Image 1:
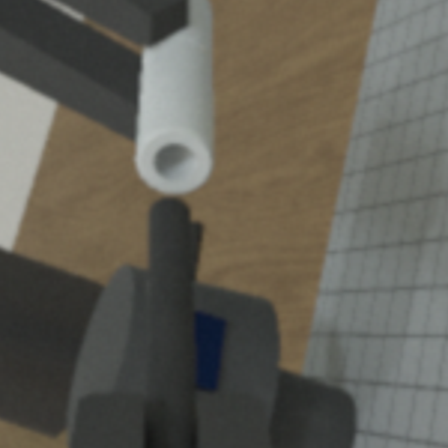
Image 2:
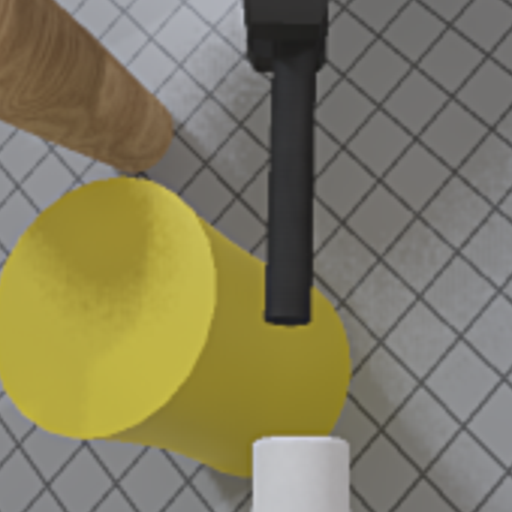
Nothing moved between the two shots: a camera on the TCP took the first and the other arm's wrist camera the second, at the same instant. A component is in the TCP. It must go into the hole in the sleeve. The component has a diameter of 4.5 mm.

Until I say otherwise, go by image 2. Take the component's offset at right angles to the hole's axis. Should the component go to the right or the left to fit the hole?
It should go to the right.
